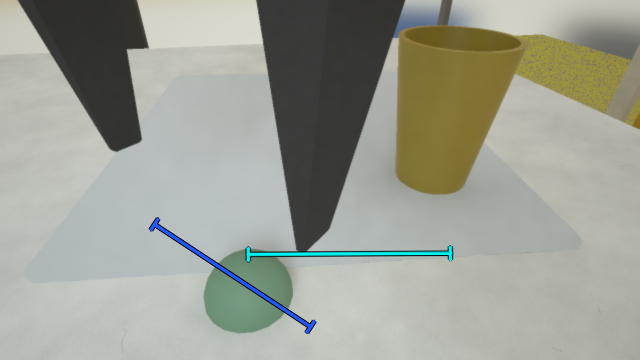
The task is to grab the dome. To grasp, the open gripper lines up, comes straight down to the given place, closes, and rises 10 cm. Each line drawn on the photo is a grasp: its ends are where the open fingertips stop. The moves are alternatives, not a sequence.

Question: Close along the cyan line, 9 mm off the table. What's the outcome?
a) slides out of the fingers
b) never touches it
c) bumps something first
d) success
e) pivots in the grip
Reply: c

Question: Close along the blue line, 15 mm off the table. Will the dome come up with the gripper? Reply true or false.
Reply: false
